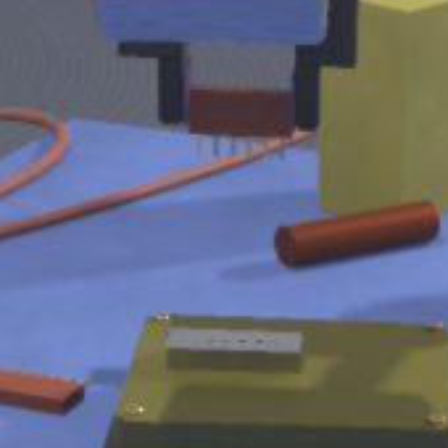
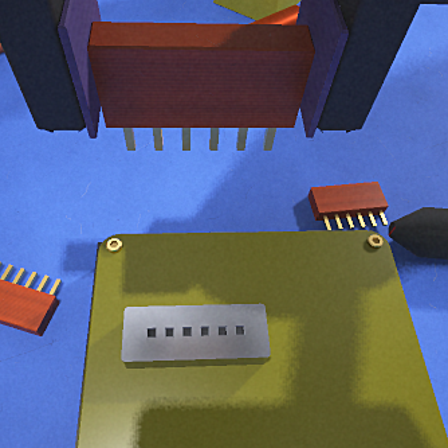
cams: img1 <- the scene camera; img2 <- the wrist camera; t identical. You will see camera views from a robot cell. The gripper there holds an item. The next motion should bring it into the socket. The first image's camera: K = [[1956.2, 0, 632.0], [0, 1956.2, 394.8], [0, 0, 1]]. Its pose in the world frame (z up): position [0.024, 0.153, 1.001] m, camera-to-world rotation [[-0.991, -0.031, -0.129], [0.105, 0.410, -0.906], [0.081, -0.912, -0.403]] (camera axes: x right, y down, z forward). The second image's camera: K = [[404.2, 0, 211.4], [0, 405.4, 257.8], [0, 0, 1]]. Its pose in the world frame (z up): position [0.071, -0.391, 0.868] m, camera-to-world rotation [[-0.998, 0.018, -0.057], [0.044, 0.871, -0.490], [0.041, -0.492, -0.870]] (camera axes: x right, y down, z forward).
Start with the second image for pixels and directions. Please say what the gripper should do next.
Move the item 1.6 cm toward the camera. Then slide it straight in.
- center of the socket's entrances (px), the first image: (234,340)
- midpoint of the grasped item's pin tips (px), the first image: (241,156)
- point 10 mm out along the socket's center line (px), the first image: (234,310)
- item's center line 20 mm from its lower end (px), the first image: (241,94)
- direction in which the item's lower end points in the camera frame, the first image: [-0.08, 0.91, 0.40]
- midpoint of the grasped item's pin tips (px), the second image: (200,147)
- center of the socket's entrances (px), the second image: (196,331)
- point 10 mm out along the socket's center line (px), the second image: (196,318)
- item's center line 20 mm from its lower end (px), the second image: (202,46)
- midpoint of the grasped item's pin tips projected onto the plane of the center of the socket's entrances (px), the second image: (197,279)
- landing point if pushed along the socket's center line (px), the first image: (241,320)
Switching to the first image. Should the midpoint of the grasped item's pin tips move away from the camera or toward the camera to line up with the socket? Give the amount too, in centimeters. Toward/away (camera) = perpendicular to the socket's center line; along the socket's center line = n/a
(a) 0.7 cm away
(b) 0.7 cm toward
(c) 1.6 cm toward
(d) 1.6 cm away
c
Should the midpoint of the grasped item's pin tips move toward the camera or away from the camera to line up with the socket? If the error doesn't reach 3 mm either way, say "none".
toward
